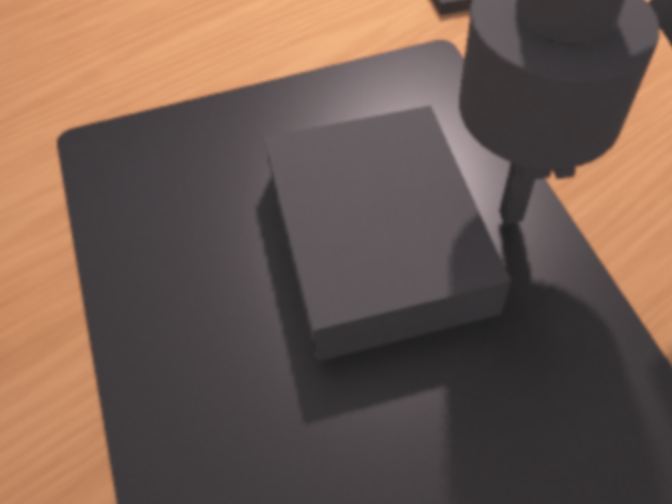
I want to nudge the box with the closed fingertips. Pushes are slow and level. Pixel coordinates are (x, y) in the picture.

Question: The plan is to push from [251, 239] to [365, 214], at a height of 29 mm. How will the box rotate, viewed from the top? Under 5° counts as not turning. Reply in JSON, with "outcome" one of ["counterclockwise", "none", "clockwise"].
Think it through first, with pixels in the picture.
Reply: In the picture, it goes mostly right.
The center of mass is at [378, 222]. Projected to the push's height, it's at [379, 211].
The push's line passes through the center of mass.
Pushing right, through the center of mass, slides it with almost no turn.
Answer: {"outcome": "none"}
